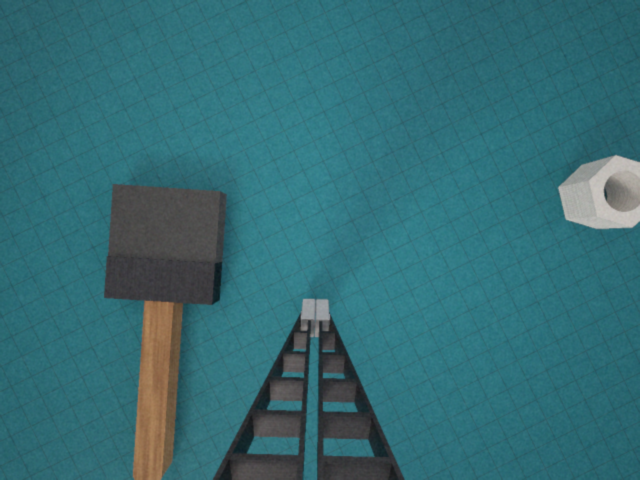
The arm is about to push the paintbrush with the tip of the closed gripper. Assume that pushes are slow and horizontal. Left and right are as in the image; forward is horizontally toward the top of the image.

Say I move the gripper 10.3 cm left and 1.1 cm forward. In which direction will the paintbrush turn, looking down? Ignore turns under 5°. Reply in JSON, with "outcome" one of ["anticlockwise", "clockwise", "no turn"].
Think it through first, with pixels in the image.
The push goes from (315, 307) to (157, 291).
In the image, it goes mostly left.
The center of mass is at (164, 293).
The push's line passes through the center of mass.
Pushing left, through the center of mass, slides it with almost no turn.
Answer: {"outcome": "no turn"}

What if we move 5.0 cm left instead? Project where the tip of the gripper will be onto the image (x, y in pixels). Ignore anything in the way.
(238, 308)

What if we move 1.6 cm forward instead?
(315, 283)

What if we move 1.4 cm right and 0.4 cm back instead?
(337, 314)
